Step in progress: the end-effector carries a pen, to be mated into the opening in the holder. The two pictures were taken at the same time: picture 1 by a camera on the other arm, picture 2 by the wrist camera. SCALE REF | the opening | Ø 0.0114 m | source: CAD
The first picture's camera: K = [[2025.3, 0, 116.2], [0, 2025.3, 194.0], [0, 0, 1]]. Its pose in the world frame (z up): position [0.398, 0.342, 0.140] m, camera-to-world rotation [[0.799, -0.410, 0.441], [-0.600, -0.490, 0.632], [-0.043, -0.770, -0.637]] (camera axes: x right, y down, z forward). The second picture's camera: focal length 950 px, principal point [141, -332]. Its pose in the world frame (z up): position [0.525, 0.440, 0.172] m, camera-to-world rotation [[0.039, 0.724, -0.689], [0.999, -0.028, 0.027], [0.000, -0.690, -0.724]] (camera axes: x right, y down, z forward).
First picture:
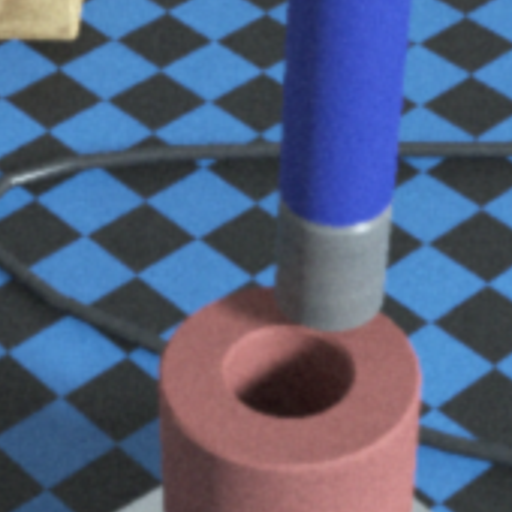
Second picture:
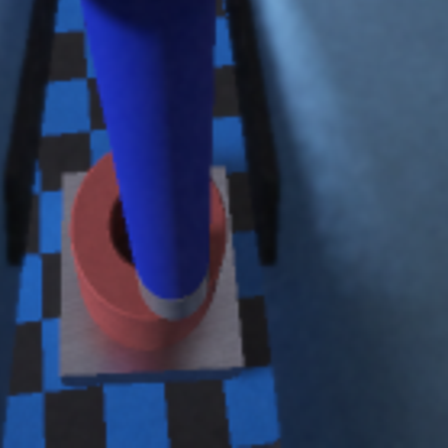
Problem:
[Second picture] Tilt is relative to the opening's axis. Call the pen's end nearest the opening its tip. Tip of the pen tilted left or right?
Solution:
Right

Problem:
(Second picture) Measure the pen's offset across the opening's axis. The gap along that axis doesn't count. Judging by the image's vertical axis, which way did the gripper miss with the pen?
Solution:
Down

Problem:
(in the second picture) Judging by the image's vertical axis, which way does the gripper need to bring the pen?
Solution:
Up

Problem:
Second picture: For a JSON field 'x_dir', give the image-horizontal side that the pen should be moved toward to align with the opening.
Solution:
left
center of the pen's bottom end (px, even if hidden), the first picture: [328, 300]
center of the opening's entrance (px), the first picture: [288, 370]
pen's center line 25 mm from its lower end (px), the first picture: [342, 92]
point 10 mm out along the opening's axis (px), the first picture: [290, 289]
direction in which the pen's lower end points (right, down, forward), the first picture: [0.02, 0.75, 0.67]
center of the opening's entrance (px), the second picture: [148, 224]
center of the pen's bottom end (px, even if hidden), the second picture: [173, 279]
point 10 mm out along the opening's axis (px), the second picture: [148, 205]
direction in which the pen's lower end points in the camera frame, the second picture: [0.04, 0.69, 0.72]
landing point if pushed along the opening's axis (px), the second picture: [173, 282]
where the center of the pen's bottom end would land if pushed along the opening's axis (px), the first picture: [327, 315]
